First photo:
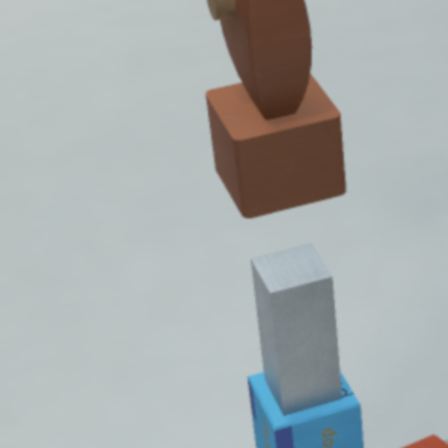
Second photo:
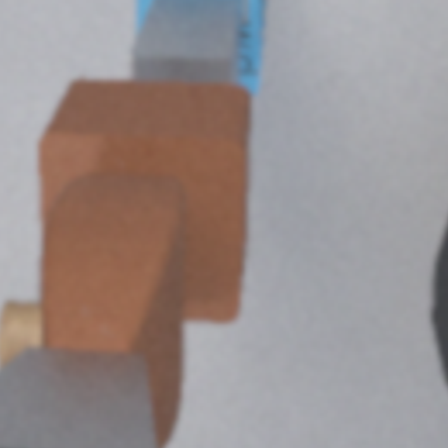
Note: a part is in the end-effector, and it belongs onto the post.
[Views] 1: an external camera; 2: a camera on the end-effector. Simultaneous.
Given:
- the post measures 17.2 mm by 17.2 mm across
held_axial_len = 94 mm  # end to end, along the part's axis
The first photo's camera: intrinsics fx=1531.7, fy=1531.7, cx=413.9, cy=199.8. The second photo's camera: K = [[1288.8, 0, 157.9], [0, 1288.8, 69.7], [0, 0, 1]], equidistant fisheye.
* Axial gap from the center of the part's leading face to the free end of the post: 27.3 mm
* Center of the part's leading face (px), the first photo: (280, 180)
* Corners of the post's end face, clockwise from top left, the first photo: (250, 258), (311, 242), (332, 276), (270, 293)
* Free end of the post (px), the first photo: (291, 267)
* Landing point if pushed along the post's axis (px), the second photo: (175, 105)
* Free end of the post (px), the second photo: (179, 105)
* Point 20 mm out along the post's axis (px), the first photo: (284, 204)
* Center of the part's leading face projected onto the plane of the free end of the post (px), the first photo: (288, 267)
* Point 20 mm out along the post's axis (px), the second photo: (167, 149)
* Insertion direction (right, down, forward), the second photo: [0.10, -0.31, 0.94]
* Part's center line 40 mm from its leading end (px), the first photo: (265, 41)
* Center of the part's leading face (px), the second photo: (158, 166)
